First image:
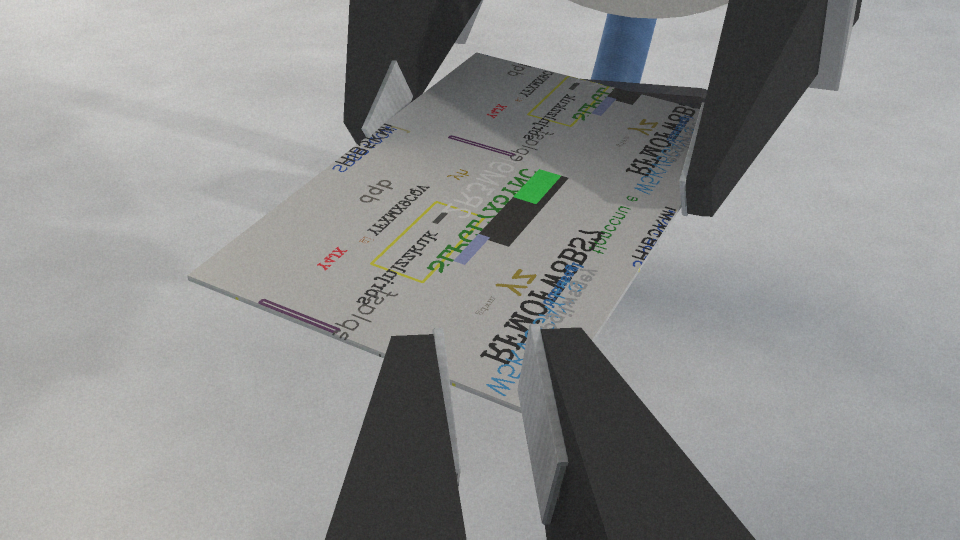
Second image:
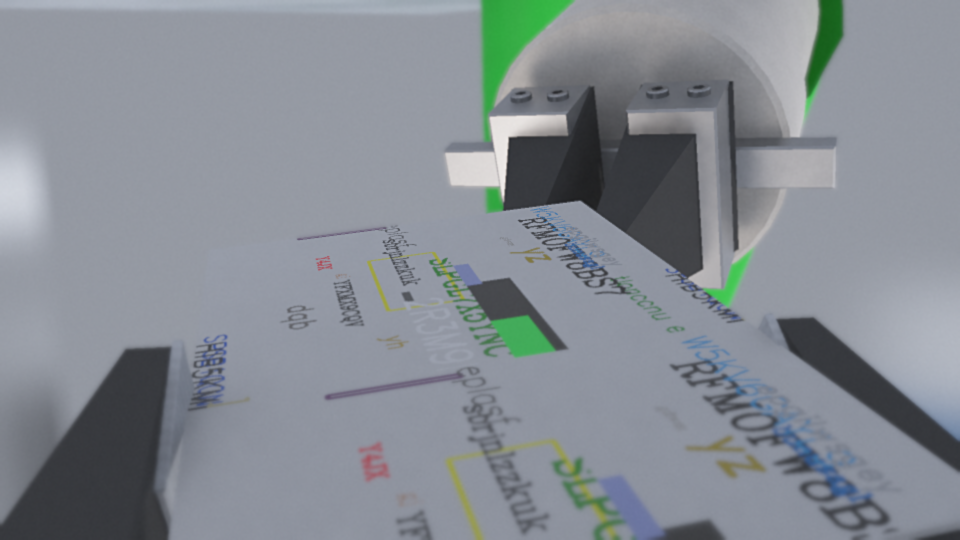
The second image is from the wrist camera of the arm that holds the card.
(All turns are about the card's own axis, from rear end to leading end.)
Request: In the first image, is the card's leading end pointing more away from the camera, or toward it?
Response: toward
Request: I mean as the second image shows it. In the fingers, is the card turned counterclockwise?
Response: yes
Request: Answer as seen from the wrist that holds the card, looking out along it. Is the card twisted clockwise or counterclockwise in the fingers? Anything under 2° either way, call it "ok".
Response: counterclockwise
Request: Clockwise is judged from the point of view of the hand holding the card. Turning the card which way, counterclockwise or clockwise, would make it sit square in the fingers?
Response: clockwise
